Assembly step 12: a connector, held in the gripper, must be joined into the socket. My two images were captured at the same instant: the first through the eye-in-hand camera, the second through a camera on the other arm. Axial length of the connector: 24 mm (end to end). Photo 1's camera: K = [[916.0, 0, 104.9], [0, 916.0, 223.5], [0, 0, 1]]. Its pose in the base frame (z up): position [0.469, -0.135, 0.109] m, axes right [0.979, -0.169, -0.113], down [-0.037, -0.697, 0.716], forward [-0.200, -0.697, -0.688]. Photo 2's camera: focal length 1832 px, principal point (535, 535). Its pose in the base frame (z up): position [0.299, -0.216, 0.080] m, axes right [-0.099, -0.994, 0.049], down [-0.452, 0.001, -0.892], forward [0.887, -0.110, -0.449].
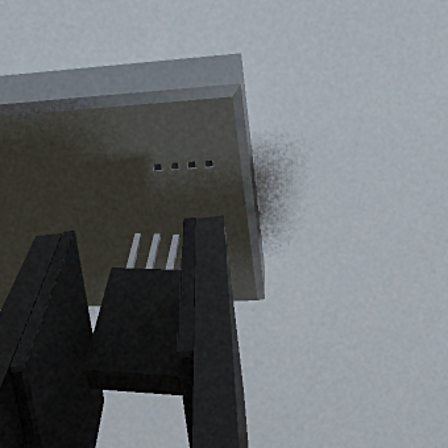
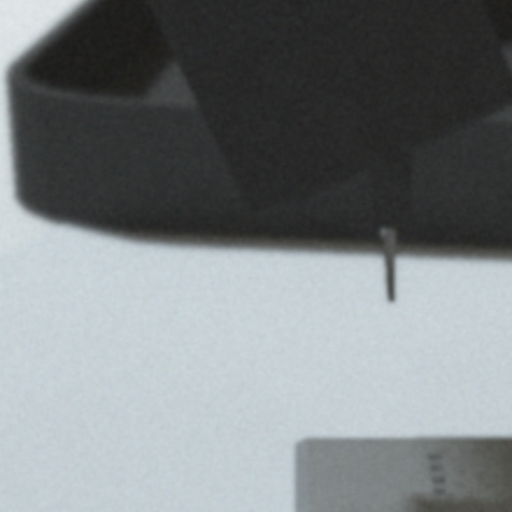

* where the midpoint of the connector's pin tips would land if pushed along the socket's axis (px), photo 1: (175, 141)
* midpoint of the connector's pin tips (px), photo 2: (389, 282)

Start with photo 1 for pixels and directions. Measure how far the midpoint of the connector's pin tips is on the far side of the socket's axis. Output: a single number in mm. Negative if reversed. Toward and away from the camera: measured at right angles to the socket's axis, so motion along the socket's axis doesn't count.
-5
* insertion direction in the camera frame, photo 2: [-0.05, 0.89, 0.45]
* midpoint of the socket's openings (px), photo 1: (182, 166)
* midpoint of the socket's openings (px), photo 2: (438, 473)
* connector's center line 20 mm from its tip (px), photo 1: (138, 359)
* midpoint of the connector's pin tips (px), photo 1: (166, 236)
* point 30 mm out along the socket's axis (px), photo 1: (169, 327)

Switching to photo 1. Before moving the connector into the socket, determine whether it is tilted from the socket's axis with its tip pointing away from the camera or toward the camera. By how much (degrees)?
away, 1°
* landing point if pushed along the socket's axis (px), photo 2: (386, 475)
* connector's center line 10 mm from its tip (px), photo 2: (388, 173)

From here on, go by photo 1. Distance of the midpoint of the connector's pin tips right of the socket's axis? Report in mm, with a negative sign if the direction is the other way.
-1

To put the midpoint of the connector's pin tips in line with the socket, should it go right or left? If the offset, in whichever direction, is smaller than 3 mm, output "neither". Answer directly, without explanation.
neither

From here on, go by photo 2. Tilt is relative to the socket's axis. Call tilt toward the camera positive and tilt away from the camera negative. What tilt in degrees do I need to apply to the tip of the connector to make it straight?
+5°
